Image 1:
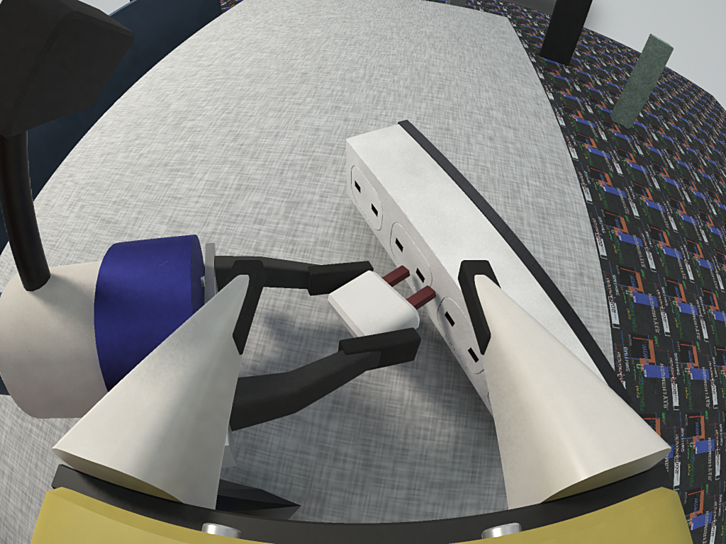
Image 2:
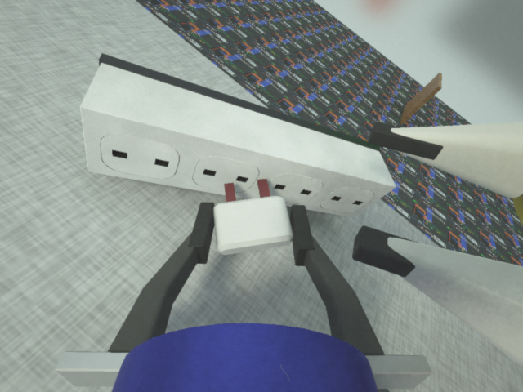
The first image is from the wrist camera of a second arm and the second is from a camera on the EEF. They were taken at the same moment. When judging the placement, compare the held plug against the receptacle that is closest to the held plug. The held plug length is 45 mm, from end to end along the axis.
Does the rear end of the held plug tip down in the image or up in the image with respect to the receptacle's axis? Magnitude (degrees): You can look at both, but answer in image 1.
7 degrees down
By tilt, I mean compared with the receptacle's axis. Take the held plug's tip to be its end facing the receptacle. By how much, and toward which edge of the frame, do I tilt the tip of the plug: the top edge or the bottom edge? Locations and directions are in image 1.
7° toward the bottom edge
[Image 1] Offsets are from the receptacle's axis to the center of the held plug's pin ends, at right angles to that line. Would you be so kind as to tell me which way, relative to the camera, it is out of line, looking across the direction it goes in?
Toward the camera
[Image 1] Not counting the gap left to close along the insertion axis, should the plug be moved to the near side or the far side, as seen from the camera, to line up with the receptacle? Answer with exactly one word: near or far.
far
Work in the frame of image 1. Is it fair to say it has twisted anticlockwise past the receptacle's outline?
Yes
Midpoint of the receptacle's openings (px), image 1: (409, 259)
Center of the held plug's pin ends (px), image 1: (419, 279)
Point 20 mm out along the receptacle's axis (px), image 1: (377, 274)
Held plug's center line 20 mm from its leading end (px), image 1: (388, 299)
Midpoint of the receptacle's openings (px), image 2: (226, 176)
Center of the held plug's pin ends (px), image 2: (245, 182)
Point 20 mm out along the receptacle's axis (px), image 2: (226, 201)
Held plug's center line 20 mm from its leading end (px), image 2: (250, 209)
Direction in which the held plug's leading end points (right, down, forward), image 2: [-0.17, -0.86, 0.48]
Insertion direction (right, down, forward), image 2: [-0.09, -0.82, 0.56]
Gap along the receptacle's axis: 2.2 mm
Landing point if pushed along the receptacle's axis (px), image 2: (245, 179)
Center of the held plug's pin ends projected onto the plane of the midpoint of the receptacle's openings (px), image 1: (422, 278)
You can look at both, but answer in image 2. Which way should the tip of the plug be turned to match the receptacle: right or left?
Right
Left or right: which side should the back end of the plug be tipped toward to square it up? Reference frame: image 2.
Left
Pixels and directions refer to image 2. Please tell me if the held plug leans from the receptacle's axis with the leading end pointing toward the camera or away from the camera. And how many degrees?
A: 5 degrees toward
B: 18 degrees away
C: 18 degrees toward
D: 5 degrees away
A
